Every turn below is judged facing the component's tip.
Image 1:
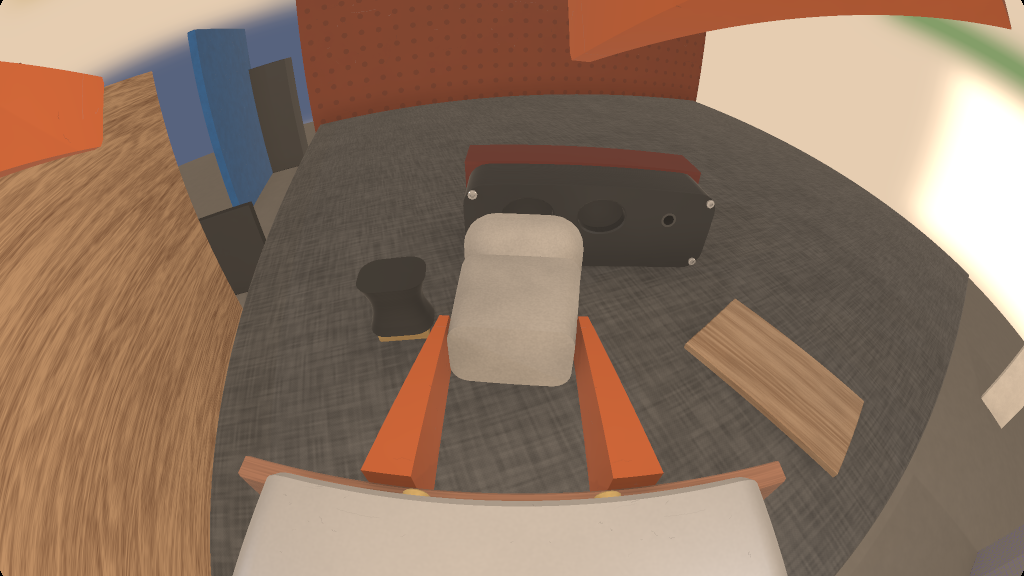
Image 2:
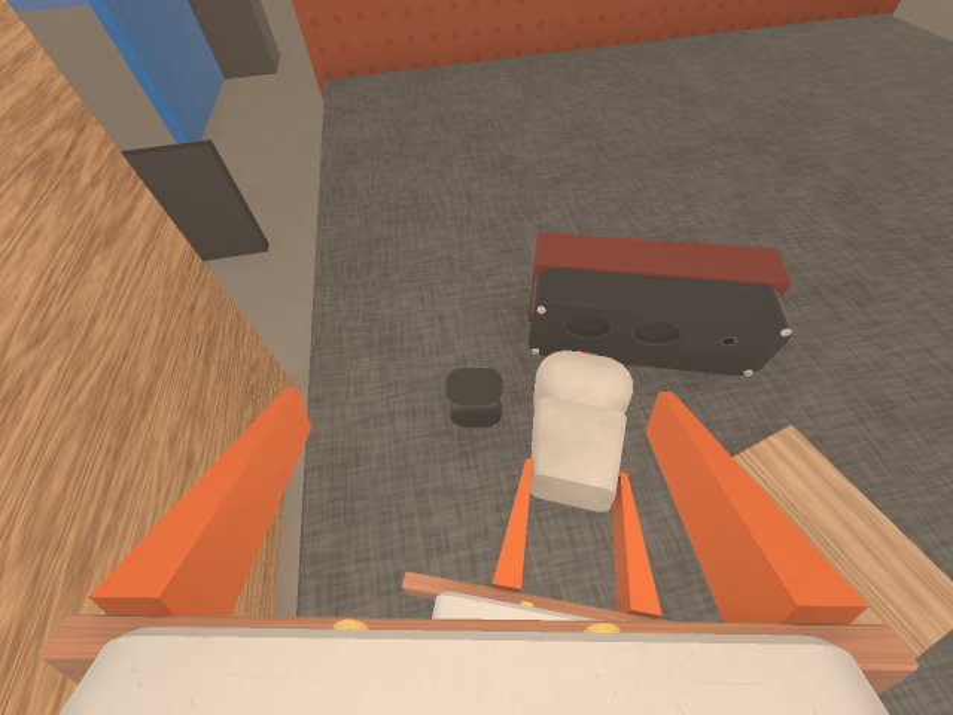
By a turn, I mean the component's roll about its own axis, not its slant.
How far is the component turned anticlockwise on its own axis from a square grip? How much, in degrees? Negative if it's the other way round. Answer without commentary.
0.2

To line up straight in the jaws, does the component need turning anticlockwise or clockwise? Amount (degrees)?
0.2 degrees clockwise
